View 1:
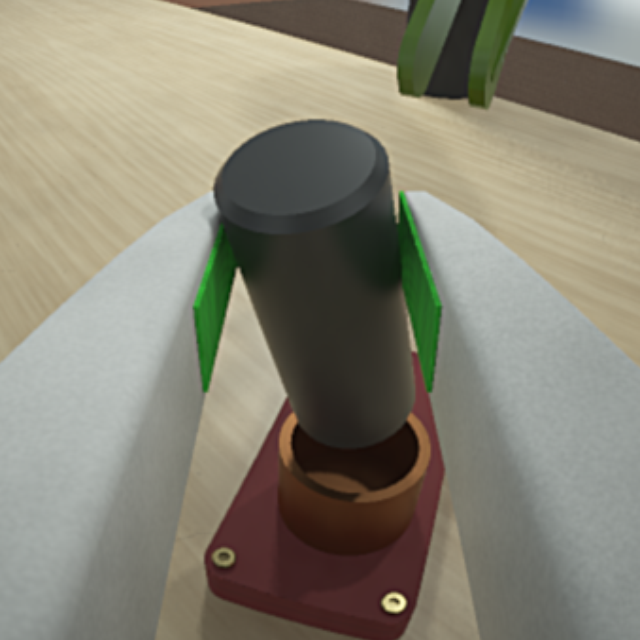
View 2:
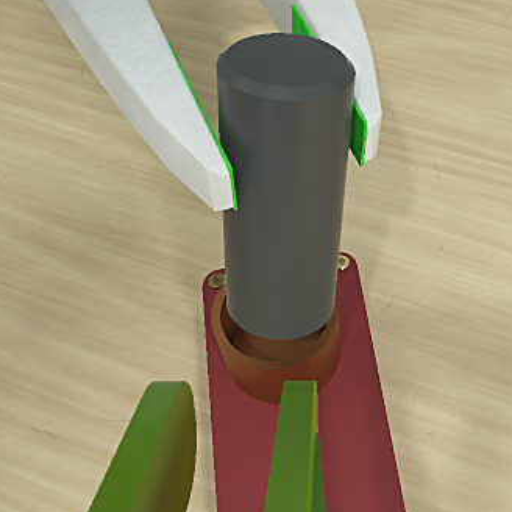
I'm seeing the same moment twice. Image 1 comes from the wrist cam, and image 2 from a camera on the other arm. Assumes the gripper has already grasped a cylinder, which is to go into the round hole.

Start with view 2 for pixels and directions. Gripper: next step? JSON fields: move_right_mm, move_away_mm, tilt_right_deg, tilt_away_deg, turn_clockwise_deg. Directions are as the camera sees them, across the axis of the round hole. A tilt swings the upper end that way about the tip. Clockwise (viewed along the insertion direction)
{"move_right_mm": -2.0, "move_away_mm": 4.9, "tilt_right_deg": -10, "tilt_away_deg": -15, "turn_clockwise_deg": 0}
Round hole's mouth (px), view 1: (355, 442)
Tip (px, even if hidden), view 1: (354, 398)
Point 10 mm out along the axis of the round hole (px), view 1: (359, 416)
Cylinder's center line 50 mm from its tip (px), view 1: (320, 259)
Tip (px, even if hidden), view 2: (280, 306)
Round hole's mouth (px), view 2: (274, 311)
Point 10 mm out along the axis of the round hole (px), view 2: (270, 294)
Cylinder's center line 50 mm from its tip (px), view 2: (284, 150)
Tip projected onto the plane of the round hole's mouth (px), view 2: (284, 324)
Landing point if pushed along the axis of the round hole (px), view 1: (350, 427)
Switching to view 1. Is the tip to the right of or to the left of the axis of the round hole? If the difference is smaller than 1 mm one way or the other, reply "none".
Left
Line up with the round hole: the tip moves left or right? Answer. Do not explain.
Right
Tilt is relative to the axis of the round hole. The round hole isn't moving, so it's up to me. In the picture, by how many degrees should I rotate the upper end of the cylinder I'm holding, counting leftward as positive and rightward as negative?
-11°
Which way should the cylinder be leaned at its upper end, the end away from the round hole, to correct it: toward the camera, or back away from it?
Back away from it
